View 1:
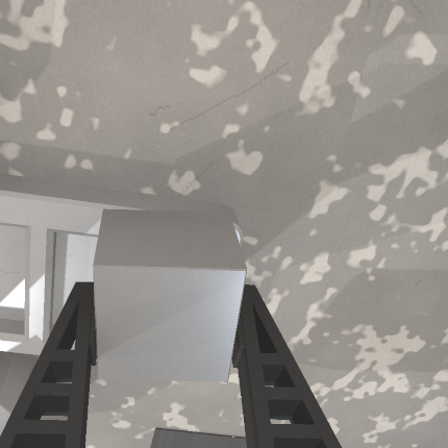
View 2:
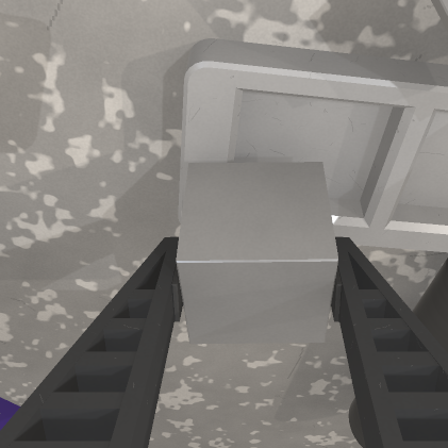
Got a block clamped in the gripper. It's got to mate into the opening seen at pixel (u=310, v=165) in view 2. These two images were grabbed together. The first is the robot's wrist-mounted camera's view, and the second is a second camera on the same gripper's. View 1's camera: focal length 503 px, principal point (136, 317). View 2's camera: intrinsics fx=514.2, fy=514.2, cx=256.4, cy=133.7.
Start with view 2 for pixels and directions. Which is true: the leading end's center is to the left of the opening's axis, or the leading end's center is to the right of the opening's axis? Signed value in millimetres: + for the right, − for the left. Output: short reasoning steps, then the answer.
Leading end at (255, 206), opening at (310, 165)
Gap along the axis ≈ 1.7 mm
Pushed straight in, it lands at (255, 202)
Its miss has a component of 56.1 px to the left
Scale that way ≈ 3.39 px/mm
Offset = 56.1 / 3.39 = 16.5 mm
So: -16.5
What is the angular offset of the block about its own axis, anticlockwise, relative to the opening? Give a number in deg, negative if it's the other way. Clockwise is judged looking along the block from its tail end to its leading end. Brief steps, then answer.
Across its leading end, its midline runs from (194, 207) to (317, 206)
Matched to the opening, that would run from (193, 202) to (316, 211)
So it's rolled about 7° anticlockwise
So: 7
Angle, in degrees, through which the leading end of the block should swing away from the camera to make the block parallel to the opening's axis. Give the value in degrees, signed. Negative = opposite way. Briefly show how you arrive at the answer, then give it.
Leading end at (255, 206)
30 mm back along its center line: (257, 294)
If it were straight, that would be at (255, 292)
The difference has a component of 1.9 px further from the camera
At about 2.32 px/mm, that's 1.9 / 2.32 = 0.8 mm
Its tail end leans asin(0.8 / 30) = 2° that way, so its leading end points nearer to the camera
So: 2
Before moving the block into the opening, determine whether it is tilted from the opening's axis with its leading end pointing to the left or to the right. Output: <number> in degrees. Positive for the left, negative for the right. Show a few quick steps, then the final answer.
Leading end at (255, 206)
30 mm back along its center line: (257, 294)
If it were straight, that would be at (255, 292)
The difference has a component of 1.3 px to the right
At about 3.89 px/mm, that's 1.3 / 3.89 = 0.3 mm
Its tail end leans asin(0.3 / 30) = 1° that way, so its leading end points to the left
So: 1
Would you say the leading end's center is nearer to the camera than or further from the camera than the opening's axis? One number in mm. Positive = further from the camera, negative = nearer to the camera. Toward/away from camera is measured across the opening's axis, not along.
14.0
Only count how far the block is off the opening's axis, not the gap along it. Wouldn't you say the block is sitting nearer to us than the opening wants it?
No
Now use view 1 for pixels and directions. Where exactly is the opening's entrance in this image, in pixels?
(115, 300)
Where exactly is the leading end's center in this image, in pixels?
(163, 265)
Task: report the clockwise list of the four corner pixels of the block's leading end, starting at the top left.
(103, 208), (229, 211), (215, 314), (105, 311)
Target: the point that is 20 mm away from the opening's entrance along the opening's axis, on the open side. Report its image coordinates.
(112, 338)
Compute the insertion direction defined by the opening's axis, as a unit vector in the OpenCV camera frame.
[0.01, -0.61, 0.79]
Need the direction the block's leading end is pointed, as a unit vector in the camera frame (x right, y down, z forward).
[0.02, -0.59, 0.81]
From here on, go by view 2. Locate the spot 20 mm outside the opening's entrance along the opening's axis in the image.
(316, 217)
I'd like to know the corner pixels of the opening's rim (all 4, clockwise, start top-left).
(242, 95), (406, 112), (364, 223), (227, 211)
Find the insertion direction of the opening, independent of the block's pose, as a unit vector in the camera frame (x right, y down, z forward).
[0.00, -0.62, 0.78]
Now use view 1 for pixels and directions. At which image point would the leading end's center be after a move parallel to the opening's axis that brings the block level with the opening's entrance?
(163, 262)
